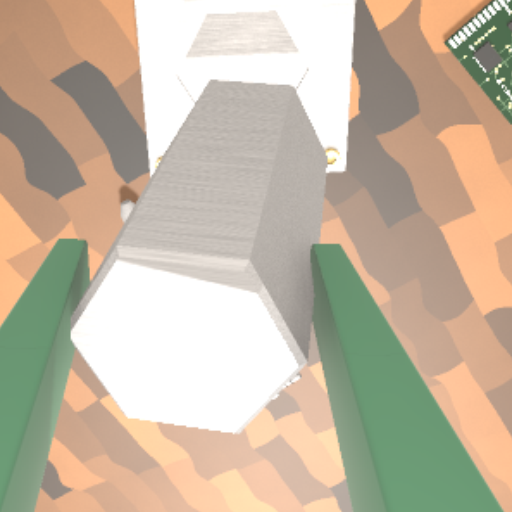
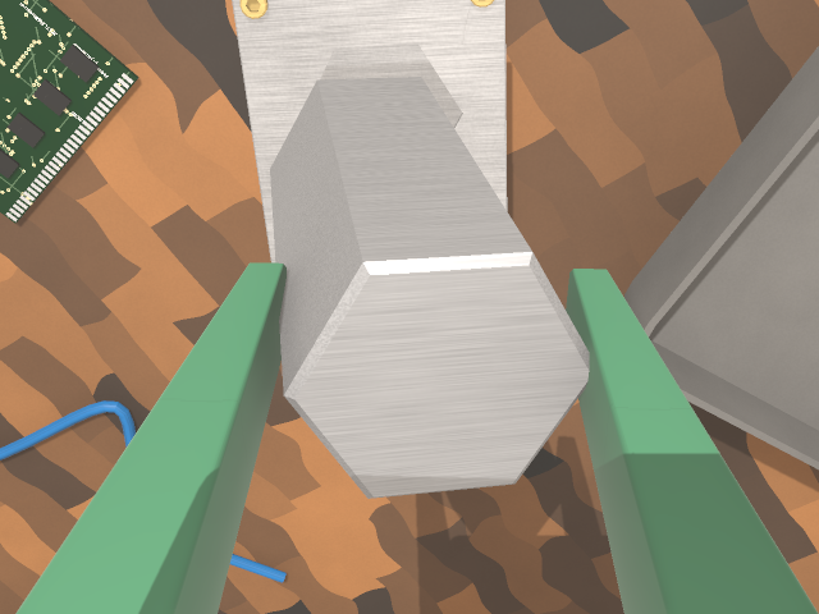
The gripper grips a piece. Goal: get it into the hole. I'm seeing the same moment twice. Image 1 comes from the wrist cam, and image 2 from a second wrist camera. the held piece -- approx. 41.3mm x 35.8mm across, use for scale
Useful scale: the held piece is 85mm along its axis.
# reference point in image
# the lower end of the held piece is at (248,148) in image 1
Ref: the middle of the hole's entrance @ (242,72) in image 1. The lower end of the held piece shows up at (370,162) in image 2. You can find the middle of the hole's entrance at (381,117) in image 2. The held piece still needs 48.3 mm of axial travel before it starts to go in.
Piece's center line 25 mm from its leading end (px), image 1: (234,190)
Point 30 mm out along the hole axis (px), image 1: (247,103)
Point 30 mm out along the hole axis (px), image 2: (374,159)
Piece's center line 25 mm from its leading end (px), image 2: (385,208)
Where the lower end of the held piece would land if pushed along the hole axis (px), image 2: (382,93)
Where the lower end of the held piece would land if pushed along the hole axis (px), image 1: (240,91)
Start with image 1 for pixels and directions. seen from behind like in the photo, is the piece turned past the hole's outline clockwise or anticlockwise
clockwise
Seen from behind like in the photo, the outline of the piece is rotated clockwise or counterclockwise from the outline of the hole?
clockwise
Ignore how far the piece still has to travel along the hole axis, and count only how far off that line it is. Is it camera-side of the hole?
No.
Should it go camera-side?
Yes.
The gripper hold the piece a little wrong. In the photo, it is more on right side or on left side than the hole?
Left side
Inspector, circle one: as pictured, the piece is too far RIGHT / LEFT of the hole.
Left
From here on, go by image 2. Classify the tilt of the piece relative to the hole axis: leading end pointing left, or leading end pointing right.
Left
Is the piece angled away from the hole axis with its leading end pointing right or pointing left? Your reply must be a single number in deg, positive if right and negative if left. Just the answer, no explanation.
-10
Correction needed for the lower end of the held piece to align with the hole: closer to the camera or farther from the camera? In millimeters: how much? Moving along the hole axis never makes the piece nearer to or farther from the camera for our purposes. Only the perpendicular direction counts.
6.1 mm farther
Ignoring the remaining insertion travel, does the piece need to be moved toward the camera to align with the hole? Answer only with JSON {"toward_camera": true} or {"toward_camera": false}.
{"toward_camera": false}
